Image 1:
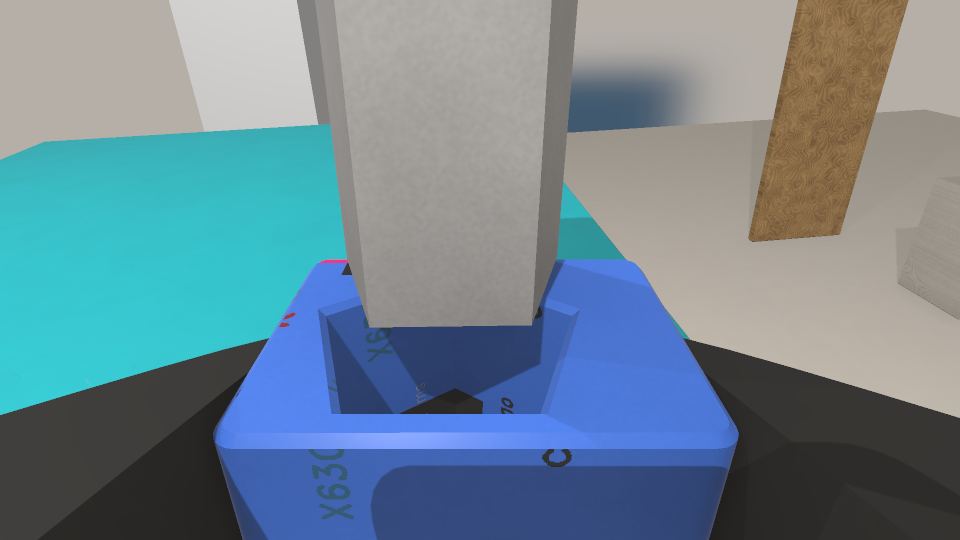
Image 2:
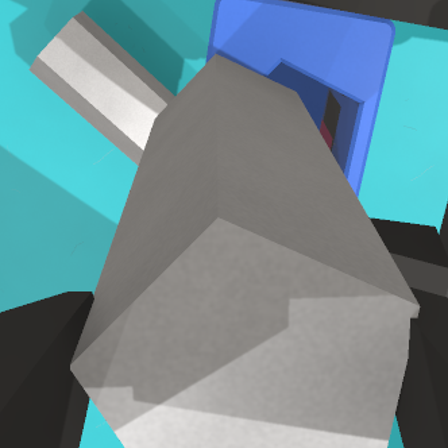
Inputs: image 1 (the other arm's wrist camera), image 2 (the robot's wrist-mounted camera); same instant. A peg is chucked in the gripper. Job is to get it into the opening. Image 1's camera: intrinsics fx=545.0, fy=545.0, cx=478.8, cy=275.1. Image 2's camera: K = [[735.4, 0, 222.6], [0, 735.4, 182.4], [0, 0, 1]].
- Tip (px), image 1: (452, 273)
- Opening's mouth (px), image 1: (447, 332)
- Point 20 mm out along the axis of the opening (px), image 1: (443, 191)
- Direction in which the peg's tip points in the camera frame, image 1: [-0.01, 0.88, 0.48]
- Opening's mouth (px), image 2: (291, 136)
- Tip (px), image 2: (229, 127)
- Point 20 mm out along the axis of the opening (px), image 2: (298, 158)
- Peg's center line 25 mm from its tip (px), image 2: (232, 154)
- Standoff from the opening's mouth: 0.9 mm
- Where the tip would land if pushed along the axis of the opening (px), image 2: (229, 126)
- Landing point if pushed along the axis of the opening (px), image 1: (452, 278)

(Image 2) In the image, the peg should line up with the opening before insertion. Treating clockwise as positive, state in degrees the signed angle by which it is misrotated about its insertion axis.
-2°

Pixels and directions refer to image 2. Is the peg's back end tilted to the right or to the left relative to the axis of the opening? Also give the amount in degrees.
1 deg right

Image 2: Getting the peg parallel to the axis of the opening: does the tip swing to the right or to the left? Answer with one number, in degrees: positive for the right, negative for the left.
1

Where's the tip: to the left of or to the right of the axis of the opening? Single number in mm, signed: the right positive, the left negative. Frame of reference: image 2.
-15.7

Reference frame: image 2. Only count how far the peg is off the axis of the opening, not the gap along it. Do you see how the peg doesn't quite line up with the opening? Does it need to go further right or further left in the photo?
It needs to go further right.

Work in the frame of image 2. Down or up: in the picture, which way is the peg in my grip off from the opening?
up

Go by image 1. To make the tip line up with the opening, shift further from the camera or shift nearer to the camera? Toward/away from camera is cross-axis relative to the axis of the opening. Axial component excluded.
Nearer

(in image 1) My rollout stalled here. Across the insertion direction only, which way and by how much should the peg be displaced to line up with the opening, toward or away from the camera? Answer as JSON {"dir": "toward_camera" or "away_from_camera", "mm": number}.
{"dir": "toward_camera", "mm": 15.8}

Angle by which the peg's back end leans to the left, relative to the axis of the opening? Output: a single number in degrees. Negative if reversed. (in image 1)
0
